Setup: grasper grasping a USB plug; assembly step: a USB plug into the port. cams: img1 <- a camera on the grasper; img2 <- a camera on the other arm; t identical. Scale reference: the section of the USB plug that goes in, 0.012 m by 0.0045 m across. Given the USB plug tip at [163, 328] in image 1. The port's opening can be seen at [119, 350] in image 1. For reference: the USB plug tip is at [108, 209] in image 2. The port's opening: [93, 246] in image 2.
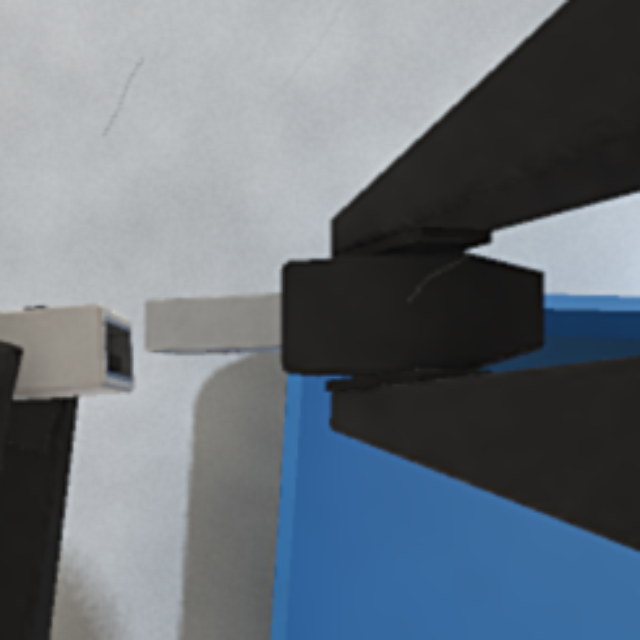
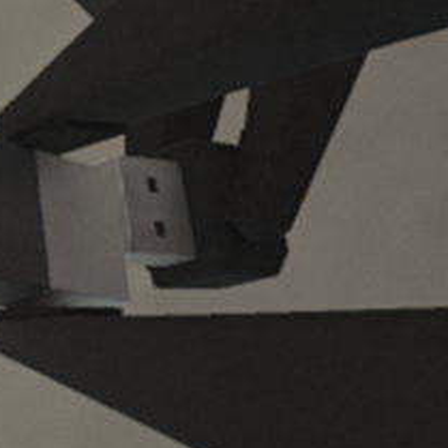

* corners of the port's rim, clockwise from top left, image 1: [104, 320], [130, 332], [132, 378], [106, 371]
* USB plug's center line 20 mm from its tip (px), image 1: [394, 319]
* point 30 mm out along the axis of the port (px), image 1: [448, 328]
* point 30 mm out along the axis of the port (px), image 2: [244, 280]
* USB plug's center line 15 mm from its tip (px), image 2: [186, 215]
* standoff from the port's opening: 5.3 mm
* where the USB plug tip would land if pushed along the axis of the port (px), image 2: [78, 202]
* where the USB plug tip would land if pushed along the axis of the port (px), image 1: [106, 333]
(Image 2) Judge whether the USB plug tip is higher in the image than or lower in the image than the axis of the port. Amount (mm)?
4.3 mm higher
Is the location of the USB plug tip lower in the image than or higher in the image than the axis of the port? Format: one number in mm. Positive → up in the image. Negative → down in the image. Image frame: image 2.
4.3
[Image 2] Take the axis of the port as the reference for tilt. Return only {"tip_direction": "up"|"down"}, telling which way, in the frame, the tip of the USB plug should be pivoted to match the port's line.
{"tip_direction": "up"}
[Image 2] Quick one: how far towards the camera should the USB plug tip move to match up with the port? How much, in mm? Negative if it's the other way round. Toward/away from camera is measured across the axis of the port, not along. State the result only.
3.8
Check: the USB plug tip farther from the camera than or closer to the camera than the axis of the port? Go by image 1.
closer
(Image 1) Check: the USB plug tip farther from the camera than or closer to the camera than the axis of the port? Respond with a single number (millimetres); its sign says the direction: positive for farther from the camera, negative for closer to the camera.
-5.5
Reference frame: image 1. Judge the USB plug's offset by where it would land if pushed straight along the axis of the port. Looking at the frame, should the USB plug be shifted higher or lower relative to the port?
Lower
